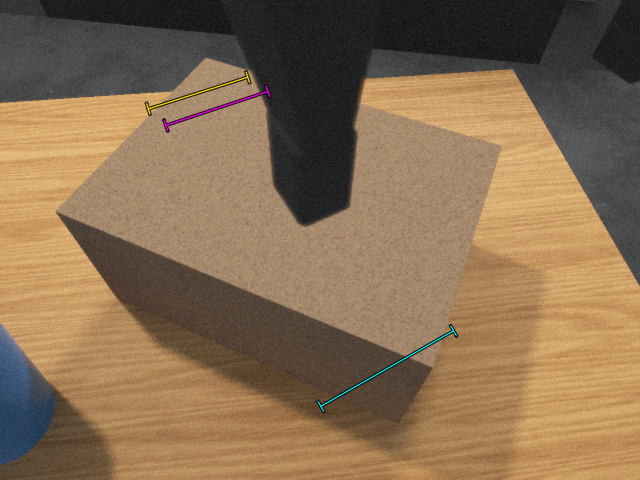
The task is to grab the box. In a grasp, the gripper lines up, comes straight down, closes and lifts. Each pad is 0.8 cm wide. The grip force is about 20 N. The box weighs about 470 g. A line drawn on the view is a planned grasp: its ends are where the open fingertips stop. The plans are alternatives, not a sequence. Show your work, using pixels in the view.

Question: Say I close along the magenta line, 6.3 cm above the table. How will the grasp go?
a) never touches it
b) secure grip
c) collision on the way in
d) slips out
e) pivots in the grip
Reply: Open fingertips: (165, 125) and (267, 91)
Way in: clear.
The fingers overlap it by 2.1 cm from their tips.
They meet a corner or a slope.
That's too steep for friction to hold.
Answer: d

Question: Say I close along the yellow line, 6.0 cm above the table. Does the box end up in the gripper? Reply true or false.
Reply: Open fingertips: (148, 108) and (247, 77)
Way in: clear.
The fingers overlap it by 2.3 cm from their tips.
They meet a corner or a slope.
That's too steep for friction to hold.
Answer: false
